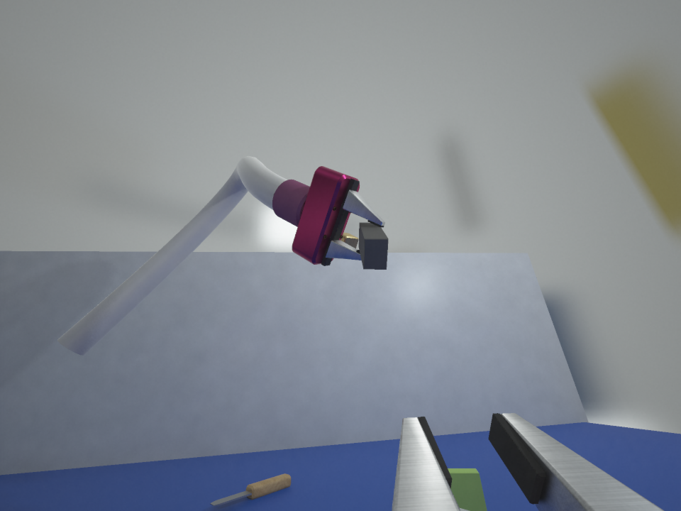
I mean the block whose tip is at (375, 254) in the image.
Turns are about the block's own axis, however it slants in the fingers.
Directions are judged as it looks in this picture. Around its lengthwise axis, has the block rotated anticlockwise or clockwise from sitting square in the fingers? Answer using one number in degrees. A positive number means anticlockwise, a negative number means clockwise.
19.1

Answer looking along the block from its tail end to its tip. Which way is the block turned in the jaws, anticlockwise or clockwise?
clockwise
